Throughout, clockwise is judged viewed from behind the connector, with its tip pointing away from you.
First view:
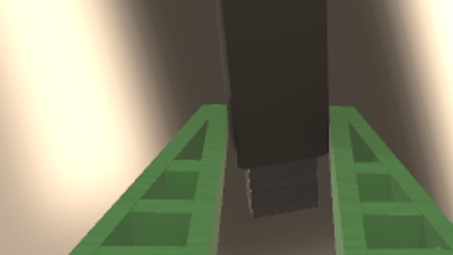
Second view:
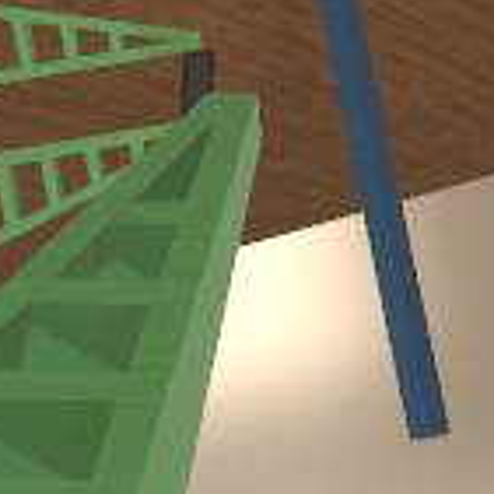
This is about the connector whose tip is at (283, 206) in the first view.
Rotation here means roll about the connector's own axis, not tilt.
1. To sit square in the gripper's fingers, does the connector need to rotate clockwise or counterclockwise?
Clockwise
